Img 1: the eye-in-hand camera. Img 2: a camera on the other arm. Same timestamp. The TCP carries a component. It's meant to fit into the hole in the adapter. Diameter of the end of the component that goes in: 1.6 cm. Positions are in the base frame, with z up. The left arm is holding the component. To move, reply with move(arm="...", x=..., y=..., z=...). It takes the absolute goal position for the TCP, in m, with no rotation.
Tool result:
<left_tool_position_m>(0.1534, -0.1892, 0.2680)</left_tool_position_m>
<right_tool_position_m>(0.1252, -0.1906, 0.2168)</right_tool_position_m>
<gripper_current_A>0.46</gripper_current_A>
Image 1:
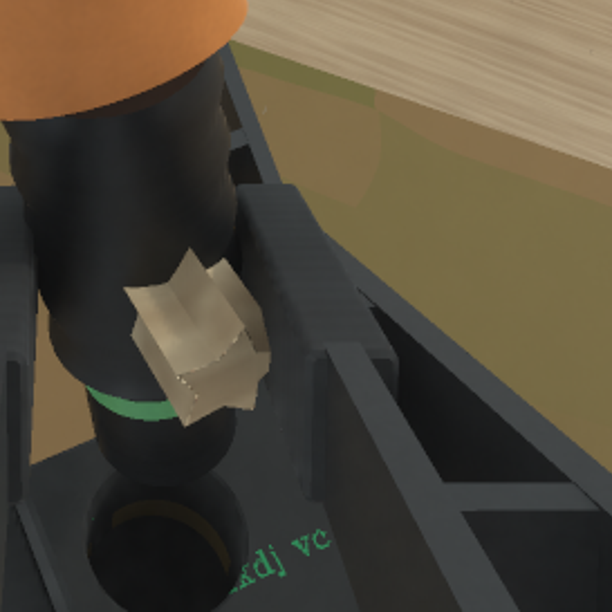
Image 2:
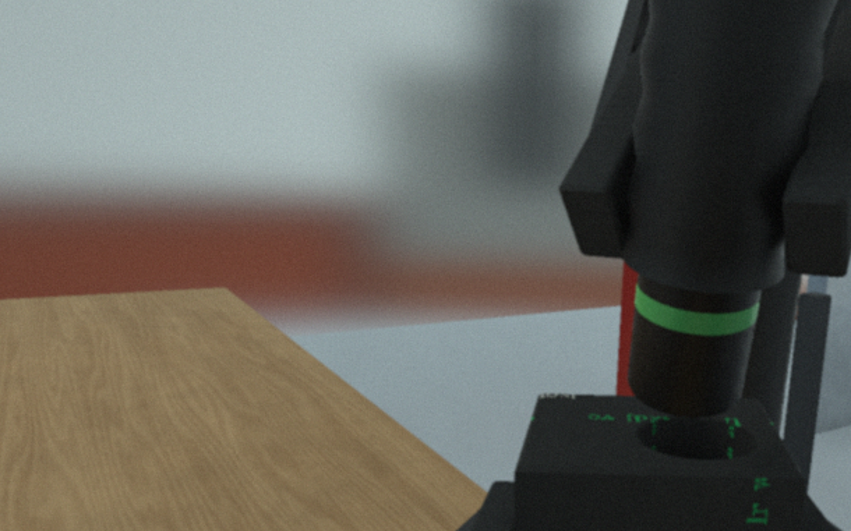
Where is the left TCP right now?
(0.1534, -0.1892, 0.2680)
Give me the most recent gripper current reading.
0.46 A
